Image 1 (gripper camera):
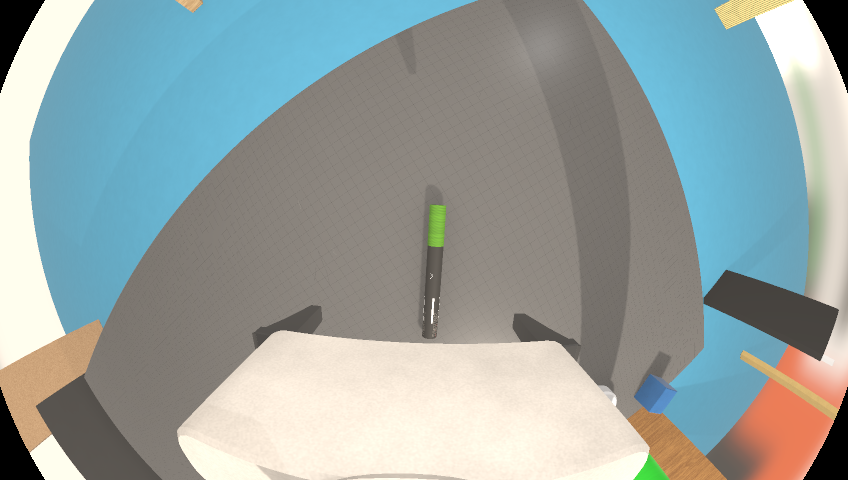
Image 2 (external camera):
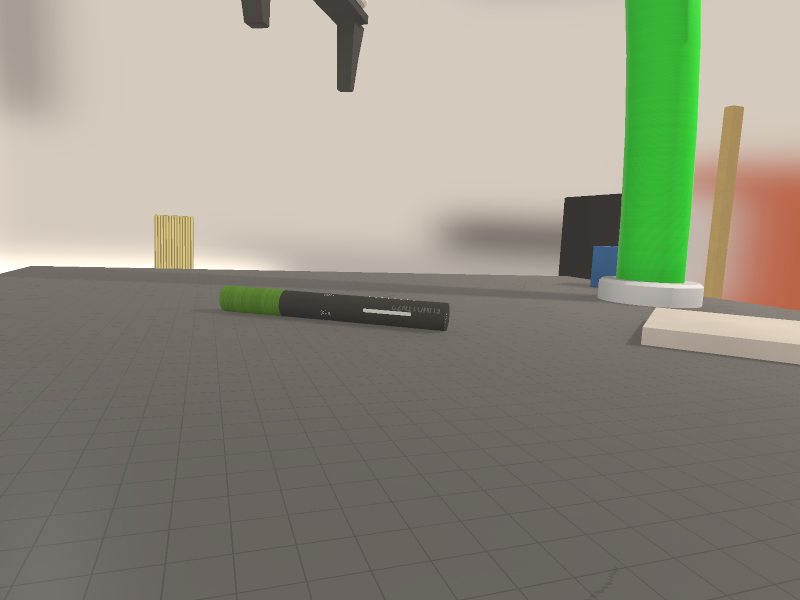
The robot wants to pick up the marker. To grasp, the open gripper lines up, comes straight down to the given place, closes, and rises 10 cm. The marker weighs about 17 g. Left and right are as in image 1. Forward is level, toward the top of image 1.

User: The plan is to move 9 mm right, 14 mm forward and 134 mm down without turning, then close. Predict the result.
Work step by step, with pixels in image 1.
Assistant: Open fingertips: (374, 247) and (481, 251)
Their height above the table: 8 mm
Way in: clear.
The fingers overlap it by 8 mm from their tips.
Width at the pads: 16 mm
Once gripped, the pads press on it head-on.
Weight: about 17 g
Center of mass: (433, 274), 27 mm horizontally from the middle of where it's gripped
The pads can hold that.
Answer: It's held firmly, and lifts cleanly.

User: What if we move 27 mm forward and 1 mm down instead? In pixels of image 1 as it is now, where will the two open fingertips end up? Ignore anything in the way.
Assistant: (317, 267) and (517, 275)

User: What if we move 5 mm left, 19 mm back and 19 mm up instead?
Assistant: (306, 358) and (510, 367)

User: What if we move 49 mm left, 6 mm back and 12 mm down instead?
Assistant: (262, 308) and (426, 323)

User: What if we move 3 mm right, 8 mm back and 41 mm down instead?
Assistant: (346, 300) and (498, 306)

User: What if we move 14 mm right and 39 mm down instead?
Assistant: (359, 291) and (515, 296)

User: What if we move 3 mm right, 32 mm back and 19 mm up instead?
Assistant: (324, 378) and (521, 384)

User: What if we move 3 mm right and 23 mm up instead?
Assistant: (311, 331) and (531, 338)

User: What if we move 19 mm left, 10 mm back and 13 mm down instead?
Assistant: (302, 317) and (475, 328)
